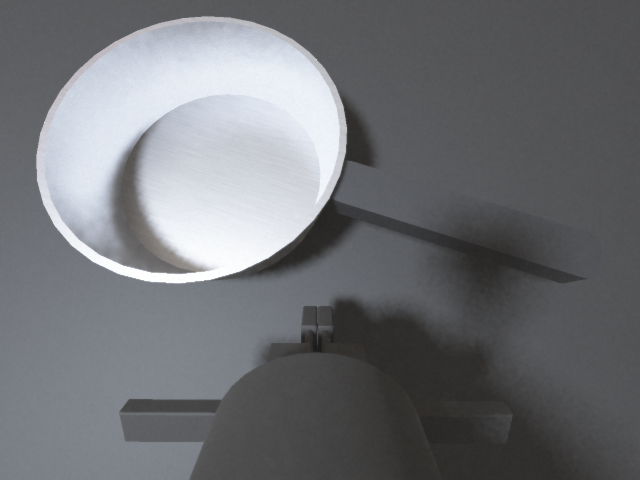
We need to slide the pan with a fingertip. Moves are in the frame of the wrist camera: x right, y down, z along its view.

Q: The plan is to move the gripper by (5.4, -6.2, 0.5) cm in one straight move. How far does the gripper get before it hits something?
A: About 5.0 cm
